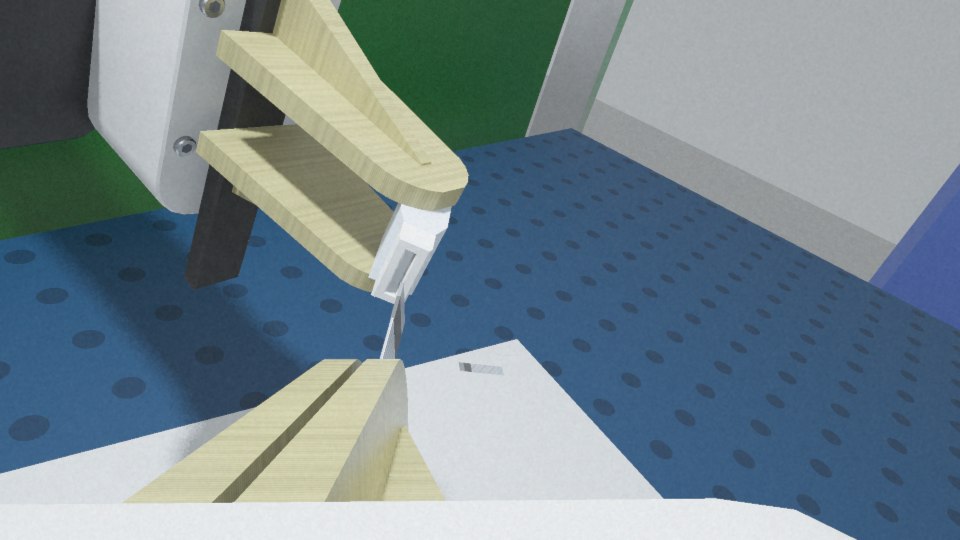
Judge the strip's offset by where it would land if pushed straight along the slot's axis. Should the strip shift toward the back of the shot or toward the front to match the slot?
Toward the front

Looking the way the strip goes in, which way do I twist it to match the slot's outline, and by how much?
Clockwise, 22°

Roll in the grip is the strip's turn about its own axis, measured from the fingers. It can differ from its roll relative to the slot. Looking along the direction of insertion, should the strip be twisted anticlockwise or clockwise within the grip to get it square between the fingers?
anticlockwise

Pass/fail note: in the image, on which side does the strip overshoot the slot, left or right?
Right

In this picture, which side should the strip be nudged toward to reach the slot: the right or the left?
It should be nudged toward the left.

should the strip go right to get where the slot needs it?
no
